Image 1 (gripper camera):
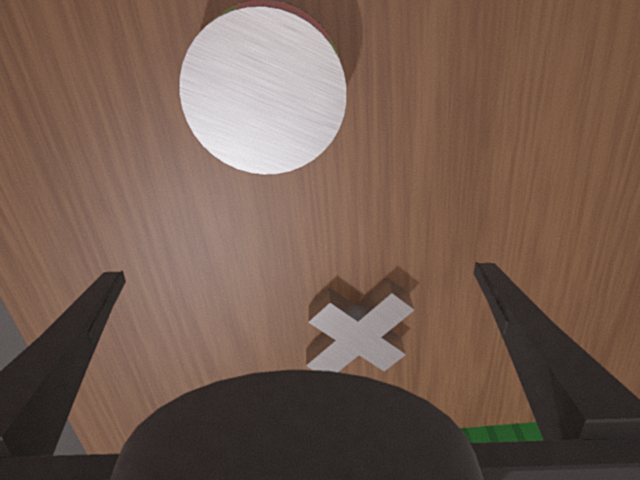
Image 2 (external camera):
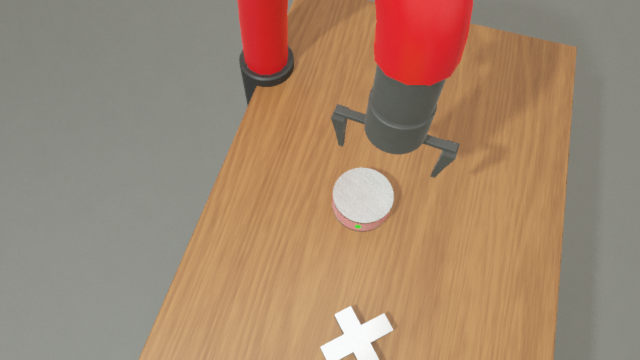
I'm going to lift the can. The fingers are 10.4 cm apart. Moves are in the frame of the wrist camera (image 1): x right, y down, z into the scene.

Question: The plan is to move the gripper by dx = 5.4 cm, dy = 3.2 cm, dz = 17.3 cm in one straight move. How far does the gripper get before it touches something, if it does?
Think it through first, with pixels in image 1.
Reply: Path of the gripper's tip: (300, 271) to (394, 303)
Height above the table: 17.0 cm to 4.1 cm
Nothing is in the way.
Answer: All the way

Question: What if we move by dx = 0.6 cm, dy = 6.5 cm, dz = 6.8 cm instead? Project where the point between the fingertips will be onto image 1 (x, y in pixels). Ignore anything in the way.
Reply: (321, 412)

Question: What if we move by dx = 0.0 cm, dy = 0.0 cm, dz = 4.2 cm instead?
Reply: (304, 264)
